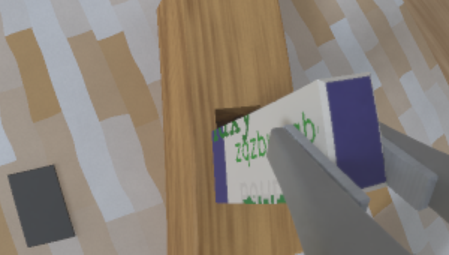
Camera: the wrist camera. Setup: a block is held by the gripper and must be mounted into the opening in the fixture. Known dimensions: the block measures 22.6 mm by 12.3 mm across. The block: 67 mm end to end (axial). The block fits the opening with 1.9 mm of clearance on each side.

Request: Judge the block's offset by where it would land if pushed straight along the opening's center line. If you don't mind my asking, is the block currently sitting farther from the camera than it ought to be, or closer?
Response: closer
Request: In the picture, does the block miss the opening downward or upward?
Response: It misses downward in the picture.
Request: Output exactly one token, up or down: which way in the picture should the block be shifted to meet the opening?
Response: up
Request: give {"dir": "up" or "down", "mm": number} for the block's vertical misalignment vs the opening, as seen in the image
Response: {"dir": "down", "mm": 5.1}
